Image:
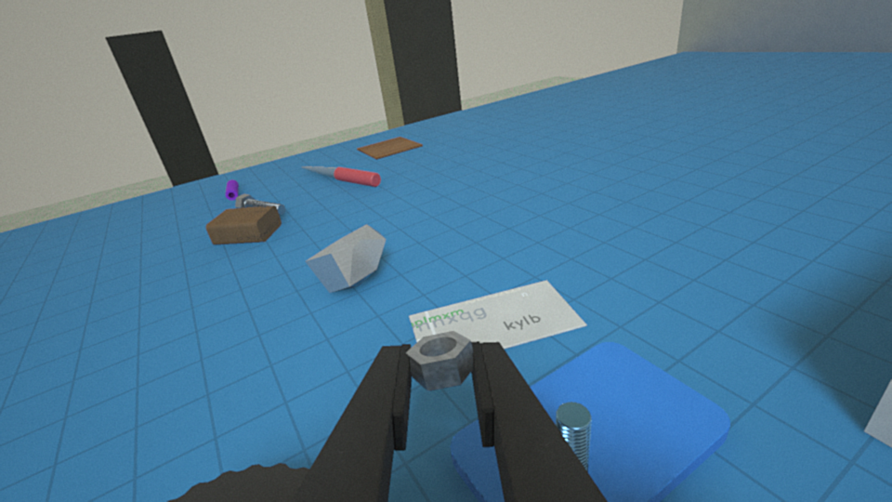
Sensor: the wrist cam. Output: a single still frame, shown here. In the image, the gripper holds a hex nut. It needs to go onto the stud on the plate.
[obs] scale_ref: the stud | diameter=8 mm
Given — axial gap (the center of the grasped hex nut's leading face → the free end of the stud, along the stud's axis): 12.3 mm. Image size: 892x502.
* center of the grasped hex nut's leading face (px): (444, 373)
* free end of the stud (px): (573, 414)
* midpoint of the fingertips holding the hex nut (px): (441, 357)
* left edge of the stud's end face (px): (556, 414)
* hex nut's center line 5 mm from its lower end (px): (439, 353)
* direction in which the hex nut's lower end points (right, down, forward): [0.21, 0.94, 0.25]
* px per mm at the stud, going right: 4.5
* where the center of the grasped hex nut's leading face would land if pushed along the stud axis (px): (450, 410)
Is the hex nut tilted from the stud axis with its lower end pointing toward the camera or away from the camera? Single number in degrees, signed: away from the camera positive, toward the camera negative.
-14
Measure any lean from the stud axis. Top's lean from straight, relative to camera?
14° away from the camera.
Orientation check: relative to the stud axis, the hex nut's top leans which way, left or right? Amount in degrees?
left, 6°
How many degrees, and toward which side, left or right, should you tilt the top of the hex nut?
6 degrees, right
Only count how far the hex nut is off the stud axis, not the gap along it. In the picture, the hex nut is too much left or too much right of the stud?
Too much left
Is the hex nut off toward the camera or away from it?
away
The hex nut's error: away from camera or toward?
Away from the camera.
